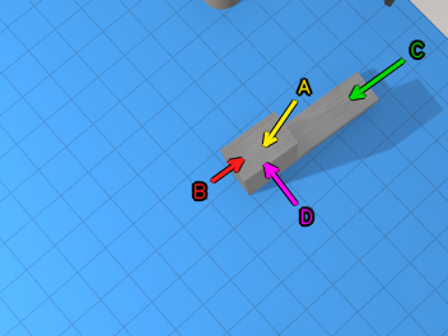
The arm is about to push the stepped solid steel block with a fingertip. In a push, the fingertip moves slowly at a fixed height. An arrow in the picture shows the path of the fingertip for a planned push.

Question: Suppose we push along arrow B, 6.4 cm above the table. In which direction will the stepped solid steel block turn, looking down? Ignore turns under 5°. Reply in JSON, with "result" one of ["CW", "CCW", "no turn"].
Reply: {"result": "no turn"}
